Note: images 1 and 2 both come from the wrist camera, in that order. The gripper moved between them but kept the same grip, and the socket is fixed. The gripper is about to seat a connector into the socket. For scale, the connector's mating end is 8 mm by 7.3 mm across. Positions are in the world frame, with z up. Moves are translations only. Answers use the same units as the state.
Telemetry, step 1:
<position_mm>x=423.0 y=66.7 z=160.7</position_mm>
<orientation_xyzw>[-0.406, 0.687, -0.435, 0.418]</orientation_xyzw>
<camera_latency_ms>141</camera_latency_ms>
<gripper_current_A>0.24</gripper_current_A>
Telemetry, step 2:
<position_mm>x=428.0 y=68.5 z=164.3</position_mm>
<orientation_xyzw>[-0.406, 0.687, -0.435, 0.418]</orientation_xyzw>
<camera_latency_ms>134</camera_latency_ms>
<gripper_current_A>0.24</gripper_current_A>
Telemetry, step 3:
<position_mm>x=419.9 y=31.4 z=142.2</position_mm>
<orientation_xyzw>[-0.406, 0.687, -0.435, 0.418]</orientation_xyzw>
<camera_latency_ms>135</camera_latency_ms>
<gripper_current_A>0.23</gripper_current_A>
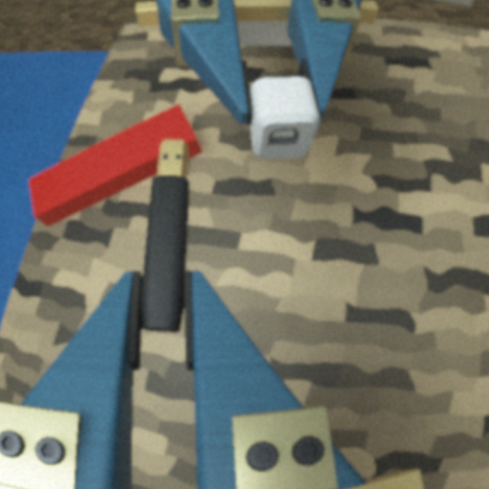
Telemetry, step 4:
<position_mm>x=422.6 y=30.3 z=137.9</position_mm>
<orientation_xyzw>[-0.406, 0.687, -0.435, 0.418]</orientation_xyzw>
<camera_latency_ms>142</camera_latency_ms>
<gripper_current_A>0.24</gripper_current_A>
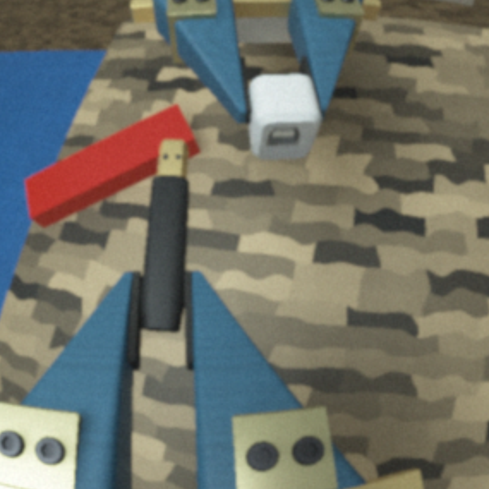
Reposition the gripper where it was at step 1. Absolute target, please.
x=423.0 y=66.7 z=160.7
